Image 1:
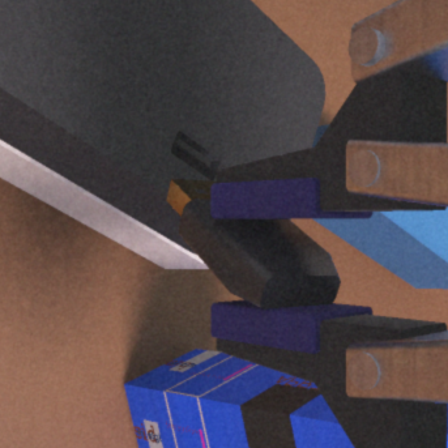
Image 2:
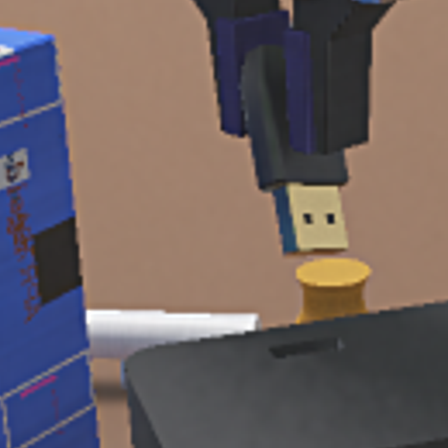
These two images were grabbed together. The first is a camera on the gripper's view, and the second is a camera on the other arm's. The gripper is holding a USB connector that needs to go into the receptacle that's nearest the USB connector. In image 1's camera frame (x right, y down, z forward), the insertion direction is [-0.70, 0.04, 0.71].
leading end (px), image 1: (198, 191)
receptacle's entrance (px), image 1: (196, 156)
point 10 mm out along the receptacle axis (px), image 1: (230, 150)
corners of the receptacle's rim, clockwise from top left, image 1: (178, 129), (220, 160), (213, 182), (170, 152)
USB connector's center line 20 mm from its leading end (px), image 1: (247, 240)
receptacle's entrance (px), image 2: (306, 347)
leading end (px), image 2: (316, 253)
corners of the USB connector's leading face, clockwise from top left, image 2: (283, 256), (299, 250), (349, 249), (333, 255)
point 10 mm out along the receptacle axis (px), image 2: (304, 294)
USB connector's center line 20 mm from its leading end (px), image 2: (297, 143)
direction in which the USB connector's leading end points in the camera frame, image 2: [0.18, 0.98, -0.07]
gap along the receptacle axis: 12 mm
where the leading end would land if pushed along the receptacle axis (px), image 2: (319, 316)
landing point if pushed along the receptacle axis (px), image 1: (156, 195)
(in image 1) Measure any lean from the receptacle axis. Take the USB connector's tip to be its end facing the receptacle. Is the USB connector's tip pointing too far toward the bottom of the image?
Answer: No
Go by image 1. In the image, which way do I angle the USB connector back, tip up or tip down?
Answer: Tip down
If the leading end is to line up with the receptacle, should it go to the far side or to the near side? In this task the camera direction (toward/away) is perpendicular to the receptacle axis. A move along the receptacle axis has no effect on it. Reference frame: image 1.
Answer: far side
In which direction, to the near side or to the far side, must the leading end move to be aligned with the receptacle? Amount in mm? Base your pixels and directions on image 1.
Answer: 12 mm to the far side
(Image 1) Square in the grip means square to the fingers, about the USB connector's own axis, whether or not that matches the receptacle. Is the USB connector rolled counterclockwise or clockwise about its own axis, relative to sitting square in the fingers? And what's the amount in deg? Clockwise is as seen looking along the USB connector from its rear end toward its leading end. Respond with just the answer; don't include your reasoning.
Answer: 2° clockwise
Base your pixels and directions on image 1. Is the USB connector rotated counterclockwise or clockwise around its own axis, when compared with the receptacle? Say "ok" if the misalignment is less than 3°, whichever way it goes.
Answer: counterclockwise
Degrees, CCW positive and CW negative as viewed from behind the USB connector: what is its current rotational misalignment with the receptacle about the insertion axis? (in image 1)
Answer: 27°
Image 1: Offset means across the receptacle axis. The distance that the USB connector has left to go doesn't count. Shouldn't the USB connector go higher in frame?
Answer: Yes
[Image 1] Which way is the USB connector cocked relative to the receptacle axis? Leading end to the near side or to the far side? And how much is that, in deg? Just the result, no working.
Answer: 19° to the far side
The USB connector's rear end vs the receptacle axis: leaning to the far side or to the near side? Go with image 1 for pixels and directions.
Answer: near side
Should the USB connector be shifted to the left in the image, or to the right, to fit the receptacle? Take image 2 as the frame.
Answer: It should be shifted to the left.
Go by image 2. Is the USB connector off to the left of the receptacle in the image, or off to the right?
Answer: It's off to the right.
